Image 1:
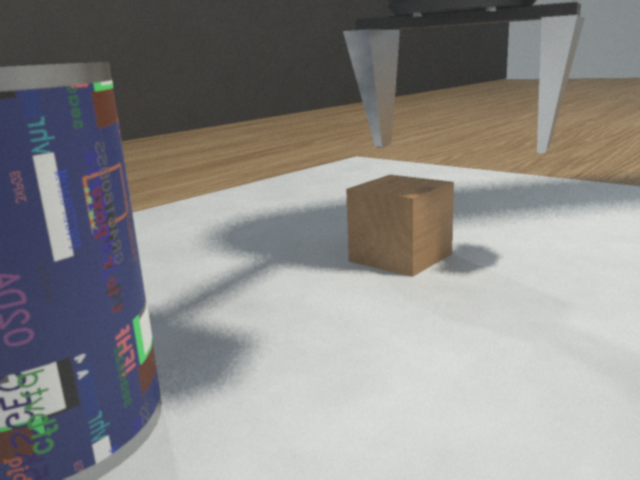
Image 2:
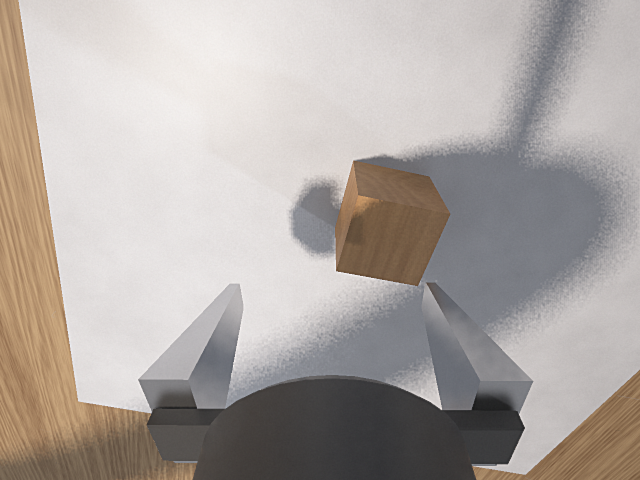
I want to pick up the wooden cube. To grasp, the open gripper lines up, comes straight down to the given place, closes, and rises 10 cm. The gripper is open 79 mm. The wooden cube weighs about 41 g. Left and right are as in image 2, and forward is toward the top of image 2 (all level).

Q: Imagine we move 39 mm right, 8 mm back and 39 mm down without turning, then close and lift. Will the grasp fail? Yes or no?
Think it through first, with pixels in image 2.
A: Open fingertips: (330, 259) and (480, 258)
Their height above the table: 19 mm
Way in: clear.
The fingers overlap it by 22 mm from their tips.
Width at the pads: 40 mm
Once gripped, the pads press on it head-on.
Weight: about 41 g
Center of mass: (384, 221), 20 mm horizontally from the middle of where it's gripped
The pads can hold that.
Answer: No

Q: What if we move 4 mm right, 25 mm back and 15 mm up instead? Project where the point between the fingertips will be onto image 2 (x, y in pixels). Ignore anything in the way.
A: (340, 361)

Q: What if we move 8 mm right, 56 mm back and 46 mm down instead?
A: (343, 316)
